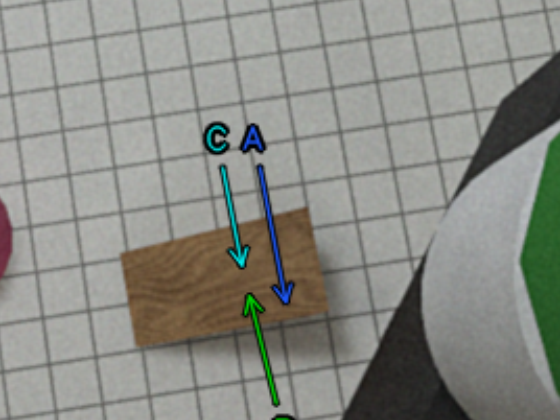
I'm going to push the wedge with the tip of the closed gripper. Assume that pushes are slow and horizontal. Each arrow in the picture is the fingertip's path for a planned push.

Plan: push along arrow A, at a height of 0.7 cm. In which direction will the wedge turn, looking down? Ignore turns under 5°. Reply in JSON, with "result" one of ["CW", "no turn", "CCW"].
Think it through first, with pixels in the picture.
The push goes from (259, 166) to (285, 302).
In the picture, it goes mostly down.
The center of mass is at (243, 277).
The push's line passes right of the center of mass.
Pushing down, right of the center of mass, turns it clockwise.
Answer: {"result": "CW"}
